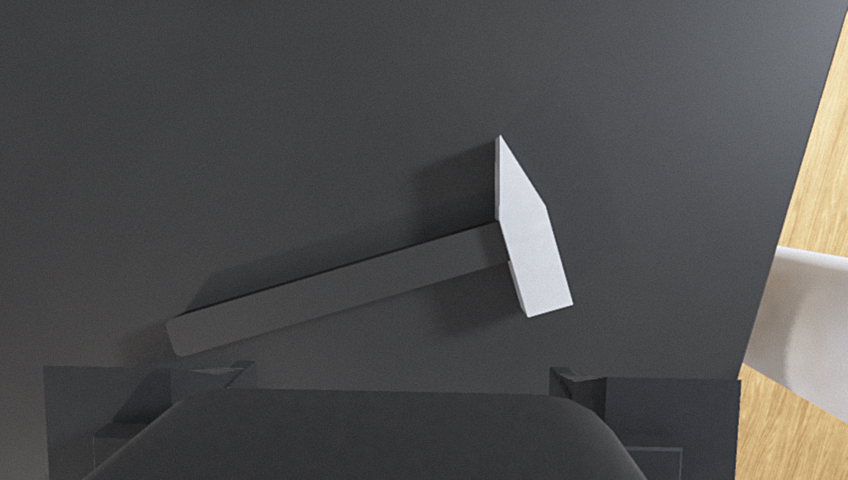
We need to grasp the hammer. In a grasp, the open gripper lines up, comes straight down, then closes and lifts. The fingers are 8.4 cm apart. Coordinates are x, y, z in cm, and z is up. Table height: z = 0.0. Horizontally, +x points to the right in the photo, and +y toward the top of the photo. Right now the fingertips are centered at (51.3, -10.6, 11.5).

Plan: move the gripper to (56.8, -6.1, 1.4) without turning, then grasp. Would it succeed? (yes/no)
yes
